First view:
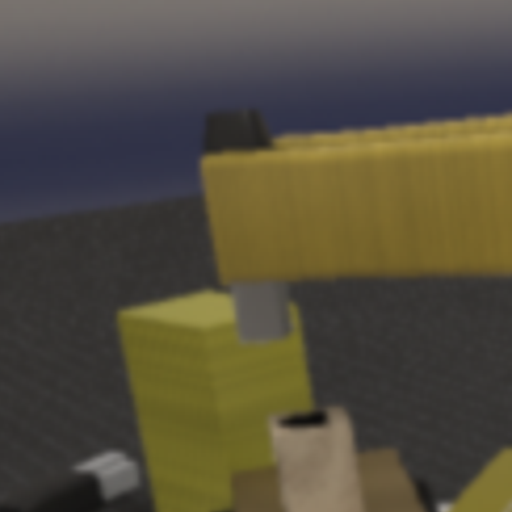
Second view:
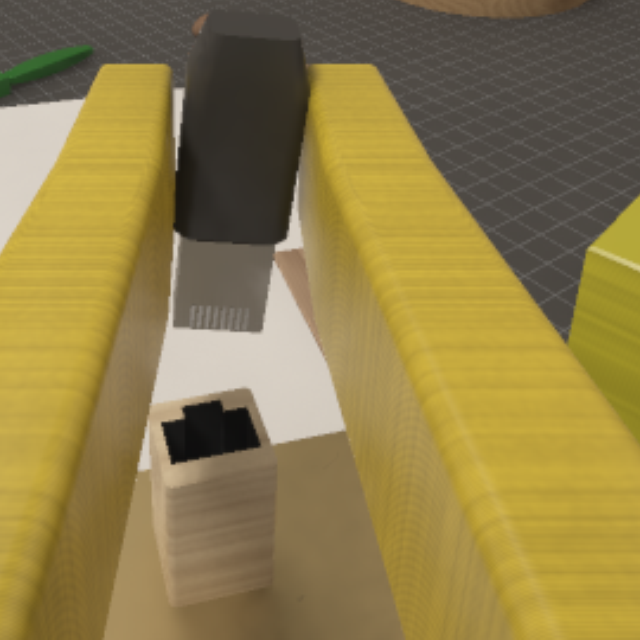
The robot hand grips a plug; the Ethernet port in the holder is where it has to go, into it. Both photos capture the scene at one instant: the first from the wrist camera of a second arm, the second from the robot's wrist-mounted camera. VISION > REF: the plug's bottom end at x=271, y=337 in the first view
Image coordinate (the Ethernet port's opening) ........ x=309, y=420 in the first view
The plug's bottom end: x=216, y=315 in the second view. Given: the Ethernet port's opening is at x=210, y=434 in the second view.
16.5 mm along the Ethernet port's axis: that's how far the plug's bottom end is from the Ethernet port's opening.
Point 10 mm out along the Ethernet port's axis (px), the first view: x=300, y=370
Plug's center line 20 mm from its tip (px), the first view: x=253, y=230
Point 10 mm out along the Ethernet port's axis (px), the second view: x=210, y=378
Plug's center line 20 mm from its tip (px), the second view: x=233, y=185
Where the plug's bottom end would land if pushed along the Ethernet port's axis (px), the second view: x=216, y=408
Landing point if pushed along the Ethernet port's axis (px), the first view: x=285, y=421
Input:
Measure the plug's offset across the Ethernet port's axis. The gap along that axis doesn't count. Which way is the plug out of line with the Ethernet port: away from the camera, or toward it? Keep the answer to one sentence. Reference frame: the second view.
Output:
It is out of line away from the camera.
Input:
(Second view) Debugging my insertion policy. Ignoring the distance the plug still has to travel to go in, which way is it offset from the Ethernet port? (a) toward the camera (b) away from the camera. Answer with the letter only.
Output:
b
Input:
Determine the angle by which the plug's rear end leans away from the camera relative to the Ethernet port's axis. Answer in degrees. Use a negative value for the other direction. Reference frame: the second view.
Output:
1
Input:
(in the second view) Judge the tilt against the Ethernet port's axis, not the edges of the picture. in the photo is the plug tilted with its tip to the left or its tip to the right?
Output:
left
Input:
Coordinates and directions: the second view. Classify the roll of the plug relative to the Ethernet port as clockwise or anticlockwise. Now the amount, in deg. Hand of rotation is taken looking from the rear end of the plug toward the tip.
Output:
Clockwise, 12°
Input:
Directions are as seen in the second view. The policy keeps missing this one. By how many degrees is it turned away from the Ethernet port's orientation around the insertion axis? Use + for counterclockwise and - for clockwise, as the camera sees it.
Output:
-12°
